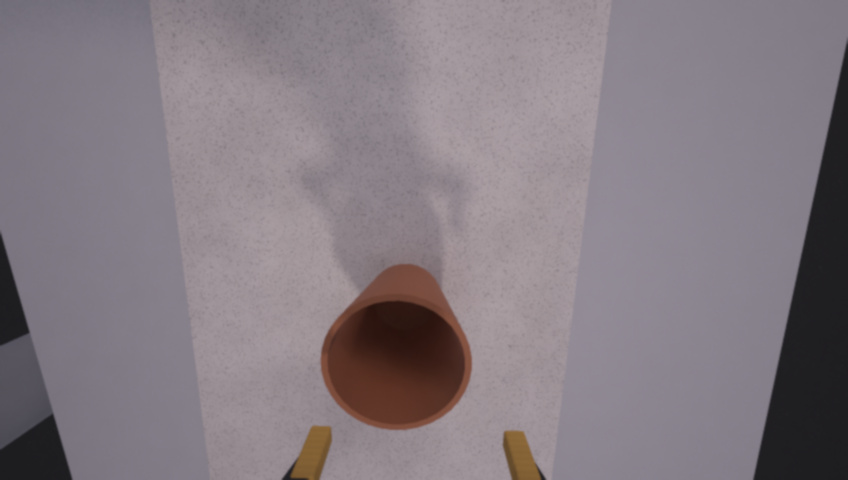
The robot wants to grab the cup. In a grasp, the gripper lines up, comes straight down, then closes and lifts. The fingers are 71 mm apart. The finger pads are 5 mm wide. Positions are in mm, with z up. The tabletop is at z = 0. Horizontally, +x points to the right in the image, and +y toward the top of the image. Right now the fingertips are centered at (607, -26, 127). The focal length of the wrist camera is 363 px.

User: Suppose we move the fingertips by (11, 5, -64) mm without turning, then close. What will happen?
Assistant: It's held firmly, and lifts cleanly.

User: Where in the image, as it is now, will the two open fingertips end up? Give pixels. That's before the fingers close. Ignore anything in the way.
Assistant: (378, 345) and (499, 348)

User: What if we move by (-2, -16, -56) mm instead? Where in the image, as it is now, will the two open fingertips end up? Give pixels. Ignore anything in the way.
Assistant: (353, 385) and (477, 388)

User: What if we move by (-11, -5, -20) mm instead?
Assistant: (319, 410) and (470, 414)

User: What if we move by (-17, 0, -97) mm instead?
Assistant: (343, 327) and (448, 329)

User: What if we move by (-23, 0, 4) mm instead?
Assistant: (272, 441) and (447, 445)
